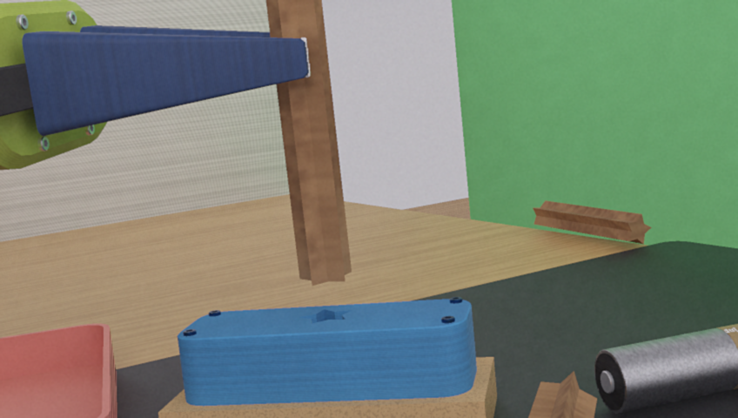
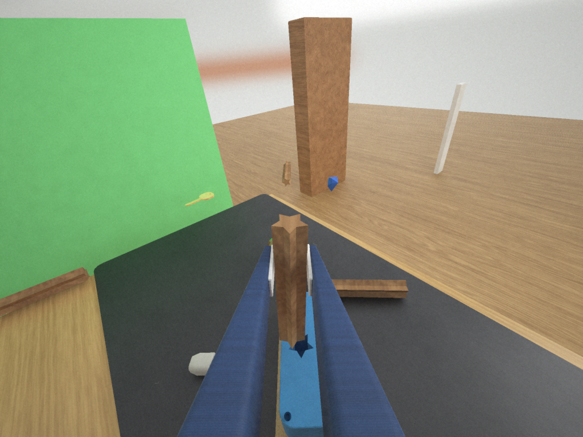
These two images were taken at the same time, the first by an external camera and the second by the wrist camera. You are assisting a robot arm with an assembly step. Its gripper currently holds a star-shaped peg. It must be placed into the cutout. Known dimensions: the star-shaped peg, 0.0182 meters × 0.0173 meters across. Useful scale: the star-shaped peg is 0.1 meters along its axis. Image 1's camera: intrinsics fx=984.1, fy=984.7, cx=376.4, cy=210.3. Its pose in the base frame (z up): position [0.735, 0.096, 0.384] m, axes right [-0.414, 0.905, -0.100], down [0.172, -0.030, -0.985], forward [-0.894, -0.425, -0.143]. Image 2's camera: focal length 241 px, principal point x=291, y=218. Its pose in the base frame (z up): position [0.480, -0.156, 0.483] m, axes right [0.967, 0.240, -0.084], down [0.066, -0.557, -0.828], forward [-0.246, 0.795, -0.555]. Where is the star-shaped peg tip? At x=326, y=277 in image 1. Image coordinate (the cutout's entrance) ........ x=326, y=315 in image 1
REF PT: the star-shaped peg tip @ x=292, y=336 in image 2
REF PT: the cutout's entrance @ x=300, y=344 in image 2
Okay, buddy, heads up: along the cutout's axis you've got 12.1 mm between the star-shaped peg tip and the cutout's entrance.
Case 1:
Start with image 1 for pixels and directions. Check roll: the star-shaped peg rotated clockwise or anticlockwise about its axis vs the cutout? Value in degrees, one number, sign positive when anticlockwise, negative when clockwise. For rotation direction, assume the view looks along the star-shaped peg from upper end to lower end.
0
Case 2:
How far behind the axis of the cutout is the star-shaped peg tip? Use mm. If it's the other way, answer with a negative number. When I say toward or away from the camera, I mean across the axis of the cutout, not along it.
5.3
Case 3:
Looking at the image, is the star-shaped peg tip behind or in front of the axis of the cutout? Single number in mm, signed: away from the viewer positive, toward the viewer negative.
5.3
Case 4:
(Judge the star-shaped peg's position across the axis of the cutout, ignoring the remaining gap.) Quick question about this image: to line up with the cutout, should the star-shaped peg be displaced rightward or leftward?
It should be displaced leftward.
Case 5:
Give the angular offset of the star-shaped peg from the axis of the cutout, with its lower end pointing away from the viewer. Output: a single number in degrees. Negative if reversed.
4
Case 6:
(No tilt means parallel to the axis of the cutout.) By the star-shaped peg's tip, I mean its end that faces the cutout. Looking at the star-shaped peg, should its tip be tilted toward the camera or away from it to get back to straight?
toward
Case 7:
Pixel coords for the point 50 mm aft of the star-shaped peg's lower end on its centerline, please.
x=309, y=134
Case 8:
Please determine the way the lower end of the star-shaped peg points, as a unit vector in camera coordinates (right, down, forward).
[0.10, 0.97, 0.21]
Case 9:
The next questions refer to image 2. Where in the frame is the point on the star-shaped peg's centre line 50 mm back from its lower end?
x=291, y=289
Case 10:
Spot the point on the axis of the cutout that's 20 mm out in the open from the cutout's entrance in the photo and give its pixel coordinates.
x=299, y=329
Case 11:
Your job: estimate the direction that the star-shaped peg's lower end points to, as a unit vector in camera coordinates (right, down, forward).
[0.01, 0.84, 0.55]
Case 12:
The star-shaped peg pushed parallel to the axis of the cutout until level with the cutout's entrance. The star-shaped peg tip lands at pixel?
x=293, y=344
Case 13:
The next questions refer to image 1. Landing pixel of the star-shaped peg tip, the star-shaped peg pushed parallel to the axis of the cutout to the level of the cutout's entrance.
x=330, y=311
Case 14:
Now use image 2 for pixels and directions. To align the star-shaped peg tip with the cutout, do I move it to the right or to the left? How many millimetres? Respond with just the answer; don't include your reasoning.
Right, 5.5 mm
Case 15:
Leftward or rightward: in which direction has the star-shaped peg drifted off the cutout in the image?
Leftward
